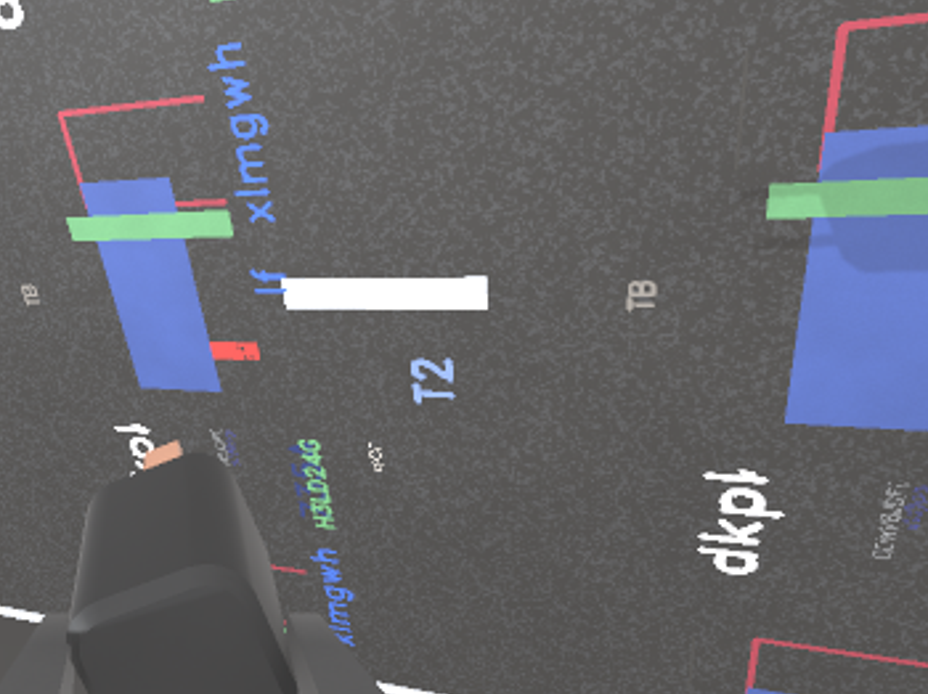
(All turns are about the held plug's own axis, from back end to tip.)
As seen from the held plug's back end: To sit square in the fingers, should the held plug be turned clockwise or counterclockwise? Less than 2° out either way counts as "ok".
clockwise
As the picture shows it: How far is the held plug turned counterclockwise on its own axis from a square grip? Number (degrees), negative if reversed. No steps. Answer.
23
